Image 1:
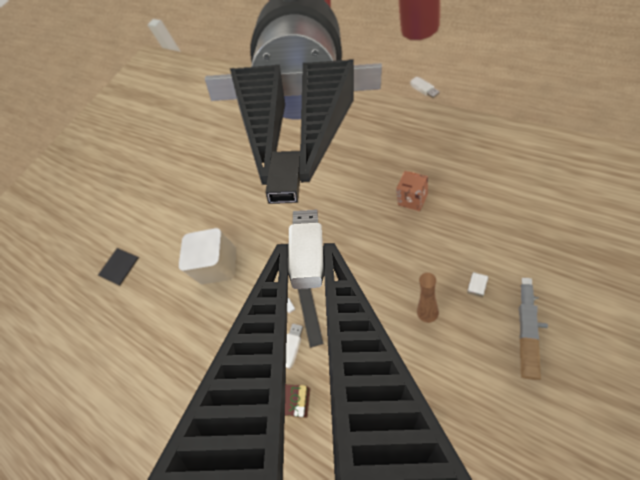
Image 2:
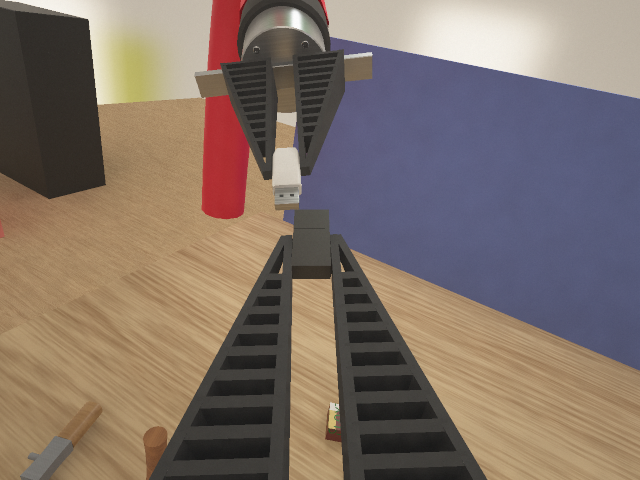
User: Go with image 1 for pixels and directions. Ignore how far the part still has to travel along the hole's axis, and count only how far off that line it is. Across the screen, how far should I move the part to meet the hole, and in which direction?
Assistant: 12.3 mm to the left
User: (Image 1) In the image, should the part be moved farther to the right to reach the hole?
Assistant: No
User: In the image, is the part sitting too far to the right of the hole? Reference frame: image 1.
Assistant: Yes
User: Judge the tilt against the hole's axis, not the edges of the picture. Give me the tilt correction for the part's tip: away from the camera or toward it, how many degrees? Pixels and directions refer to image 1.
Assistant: Toward the camera, 5°
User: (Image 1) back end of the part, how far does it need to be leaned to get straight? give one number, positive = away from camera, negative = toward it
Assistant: +5°
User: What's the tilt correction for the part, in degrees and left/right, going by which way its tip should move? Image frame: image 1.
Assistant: 2° right
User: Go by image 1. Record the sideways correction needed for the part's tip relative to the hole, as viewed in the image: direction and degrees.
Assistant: Right, 2°
